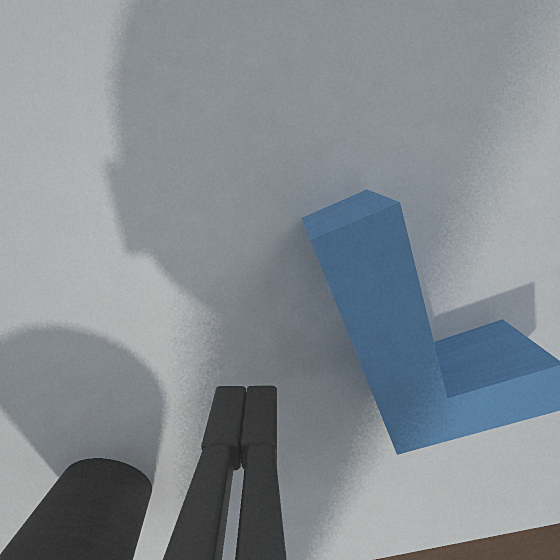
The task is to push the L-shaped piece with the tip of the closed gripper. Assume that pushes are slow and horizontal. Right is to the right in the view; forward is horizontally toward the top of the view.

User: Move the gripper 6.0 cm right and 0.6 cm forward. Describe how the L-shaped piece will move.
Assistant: It slides, and turns counterclockwise by about 30° (seen from above).

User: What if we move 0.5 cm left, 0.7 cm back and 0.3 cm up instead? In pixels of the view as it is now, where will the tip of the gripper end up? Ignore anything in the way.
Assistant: (233, 419)

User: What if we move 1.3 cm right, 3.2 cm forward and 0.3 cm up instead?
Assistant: (283, 324)
